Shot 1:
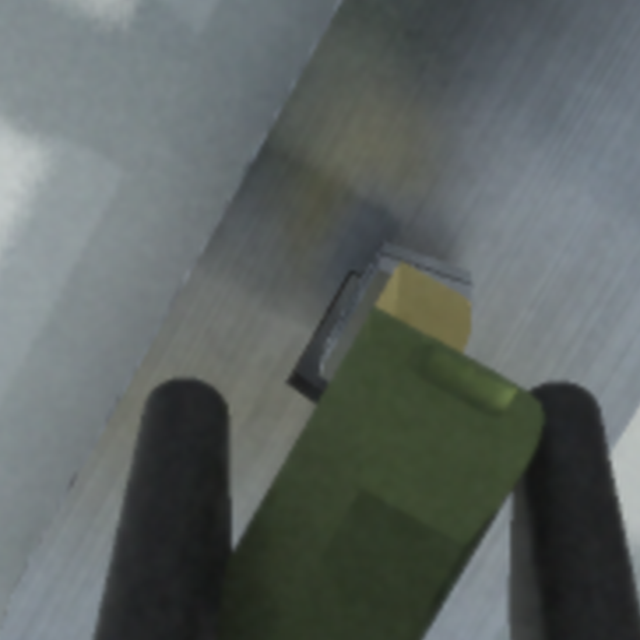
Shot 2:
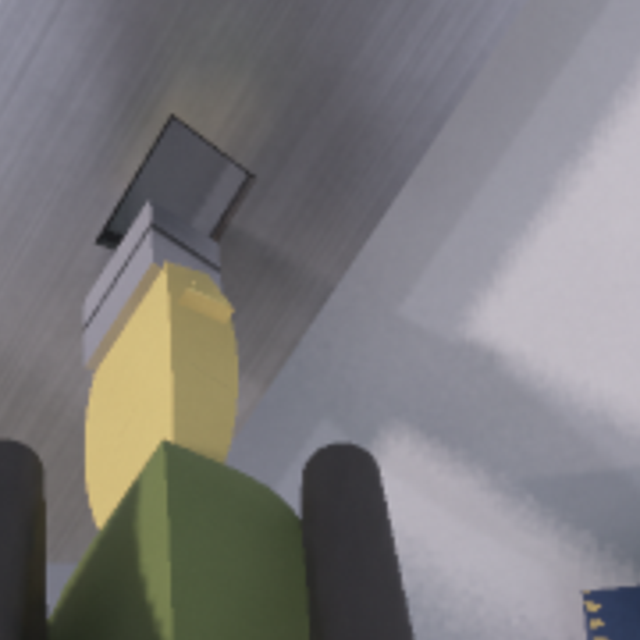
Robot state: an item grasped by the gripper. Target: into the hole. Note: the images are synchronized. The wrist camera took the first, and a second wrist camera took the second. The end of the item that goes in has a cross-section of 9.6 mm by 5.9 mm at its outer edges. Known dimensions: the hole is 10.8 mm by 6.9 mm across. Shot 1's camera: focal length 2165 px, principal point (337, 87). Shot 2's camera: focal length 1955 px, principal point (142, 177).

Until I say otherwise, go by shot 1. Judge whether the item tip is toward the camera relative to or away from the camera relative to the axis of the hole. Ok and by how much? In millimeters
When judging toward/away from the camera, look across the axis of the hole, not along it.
Toward, 3.4 mm

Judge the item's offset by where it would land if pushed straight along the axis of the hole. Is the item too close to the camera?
Yes.

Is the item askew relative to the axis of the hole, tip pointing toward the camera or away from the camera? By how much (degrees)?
Away, 7°

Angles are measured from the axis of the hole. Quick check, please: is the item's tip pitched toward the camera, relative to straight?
No

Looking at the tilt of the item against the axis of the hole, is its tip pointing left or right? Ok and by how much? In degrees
Right, 4°

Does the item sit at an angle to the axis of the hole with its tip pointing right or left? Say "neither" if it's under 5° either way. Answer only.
neither
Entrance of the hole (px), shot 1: (367, 351)
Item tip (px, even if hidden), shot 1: (395, 311)
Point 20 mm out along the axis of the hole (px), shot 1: (382, 482)
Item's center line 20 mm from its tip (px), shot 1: (385, 399)
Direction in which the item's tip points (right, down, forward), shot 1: [0.05, -0.14, 0.99]
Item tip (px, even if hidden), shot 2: (153, 263)
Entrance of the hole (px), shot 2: (179, 204)
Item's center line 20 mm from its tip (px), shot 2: (161, 440)
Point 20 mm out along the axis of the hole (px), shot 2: (163, 340)
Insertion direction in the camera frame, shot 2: [0.07, -0.40, 0.91]
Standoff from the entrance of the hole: 2.2 mm
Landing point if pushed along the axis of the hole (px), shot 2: (155, 250)
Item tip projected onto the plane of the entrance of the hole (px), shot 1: (393, 299)
